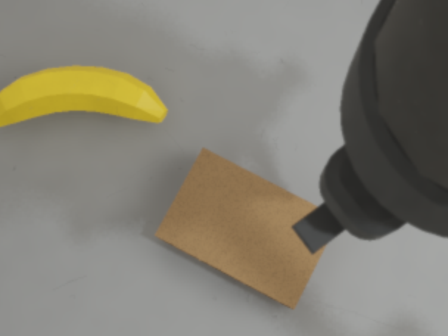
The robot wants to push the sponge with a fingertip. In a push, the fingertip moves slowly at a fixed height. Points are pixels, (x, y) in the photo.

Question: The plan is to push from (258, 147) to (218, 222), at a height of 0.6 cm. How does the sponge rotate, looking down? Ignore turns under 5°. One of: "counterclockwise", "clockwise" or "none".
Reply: counterclockwise

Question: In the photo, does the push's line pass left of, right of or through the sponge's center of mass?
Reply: Left of it

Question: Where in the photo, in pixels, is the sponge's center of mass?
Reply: (247, 228)

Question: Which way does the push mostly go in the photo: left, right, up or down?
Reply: down
